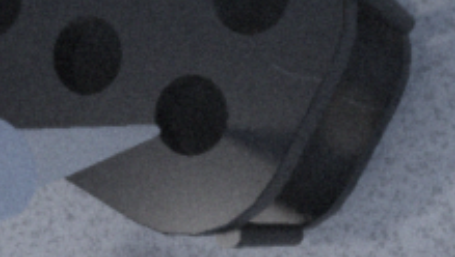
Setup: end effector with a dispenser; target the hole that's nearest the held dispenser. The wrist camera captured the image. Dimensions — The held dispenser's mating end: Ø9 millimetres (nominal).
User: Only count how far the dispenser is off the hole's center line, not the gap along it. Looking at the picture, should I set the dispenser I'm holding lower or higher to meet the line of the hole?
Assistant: higher
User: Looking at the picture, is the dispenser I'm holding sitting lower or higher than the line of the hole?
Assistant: lower
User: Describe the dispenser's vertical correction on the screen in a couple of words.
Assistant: Move it up
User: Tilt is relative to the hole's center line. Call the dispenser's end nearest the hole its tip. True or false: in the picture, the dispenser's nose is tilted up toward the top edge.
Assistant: True
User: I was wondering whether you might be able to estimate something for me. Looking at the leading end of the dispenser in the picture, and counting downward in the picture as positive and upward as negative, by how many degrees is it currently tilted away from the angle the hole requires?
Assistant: -12°
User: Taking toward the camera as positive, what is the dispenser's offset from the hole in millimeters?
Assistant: 1.1 mm
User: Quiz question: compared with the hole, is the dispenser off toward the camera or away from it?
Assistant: Toward it
